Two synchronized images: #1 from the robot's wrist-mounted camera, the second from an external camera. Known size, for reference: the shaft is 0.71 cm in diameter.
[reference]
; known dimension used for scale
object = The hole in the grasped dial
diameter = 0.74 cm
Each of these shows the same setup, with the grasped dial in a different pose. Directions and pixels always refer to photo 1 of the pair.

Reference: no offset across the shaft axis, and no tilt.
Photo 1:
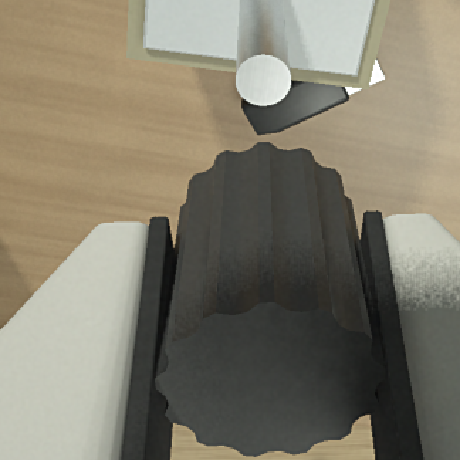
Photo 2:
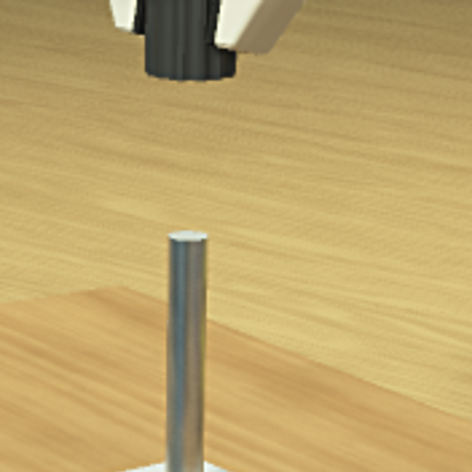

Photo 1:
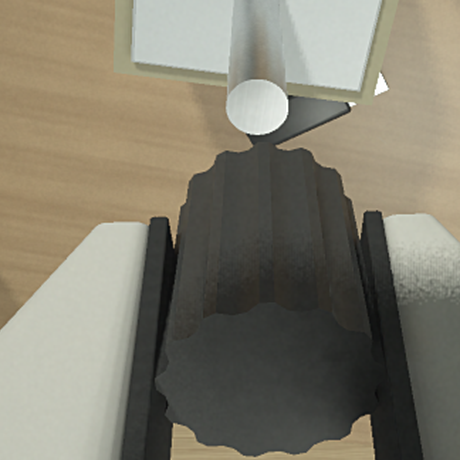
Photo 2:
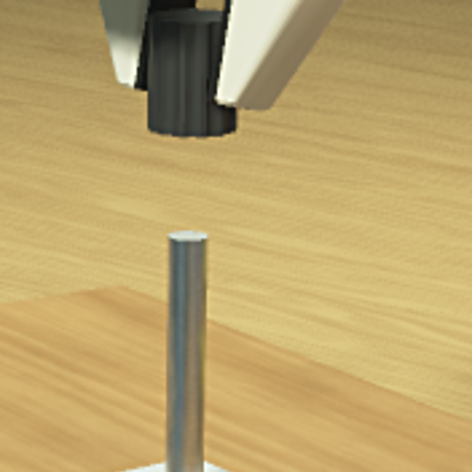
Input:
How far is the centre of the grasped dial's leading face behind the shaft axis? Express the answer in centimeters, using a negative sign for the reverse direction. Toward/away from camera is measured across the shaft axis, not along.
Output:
0.15
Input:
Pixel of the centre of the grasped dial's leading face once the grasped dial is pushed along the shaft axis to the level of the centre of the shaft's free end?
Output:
(264, 118)

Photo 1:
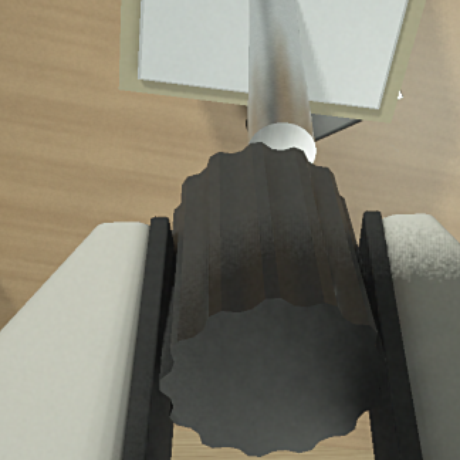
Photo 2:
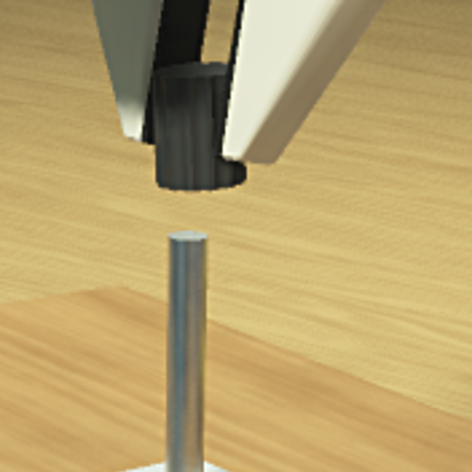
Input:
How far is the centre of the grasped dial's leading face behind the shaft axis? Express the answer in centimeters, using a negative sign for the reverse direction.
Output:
0.07
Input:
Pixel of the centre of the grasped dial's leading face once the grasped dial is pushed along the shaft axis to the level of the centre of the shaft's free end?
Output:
(259, 158)

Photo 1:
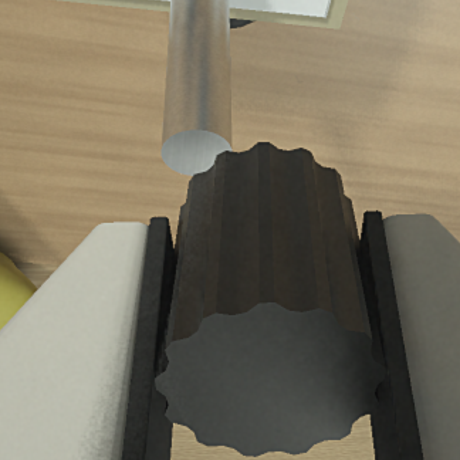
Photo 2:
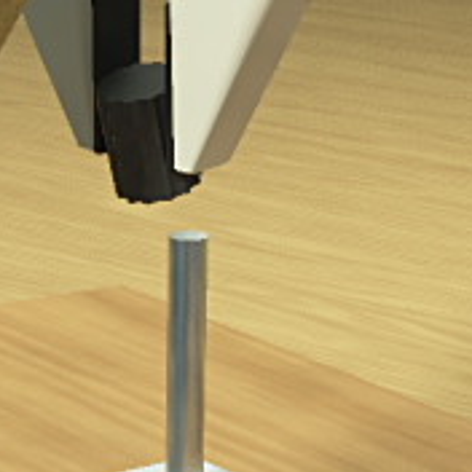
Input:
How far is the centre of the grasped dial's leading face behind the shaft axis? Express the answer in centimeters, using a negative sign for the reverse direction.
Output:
-0.09
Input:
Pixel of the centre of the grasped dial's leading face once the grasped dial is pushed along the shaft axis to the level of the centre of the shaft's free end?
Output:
(262, 146)

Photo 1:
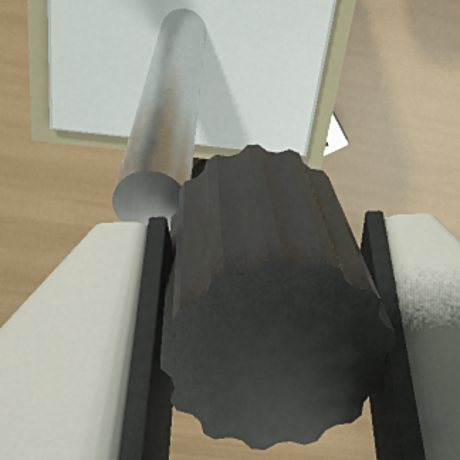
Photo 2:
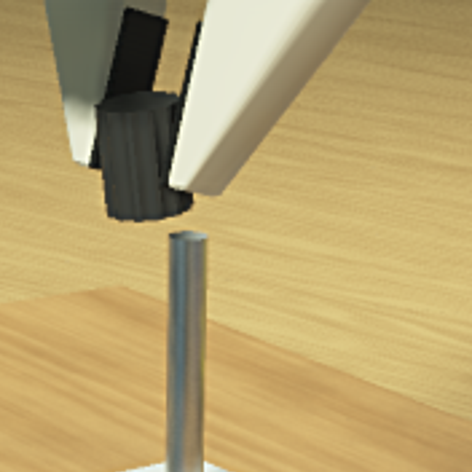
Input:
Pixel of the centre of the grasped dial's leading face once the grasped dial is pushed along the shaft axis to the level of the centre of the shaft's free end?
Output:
(256, 206)
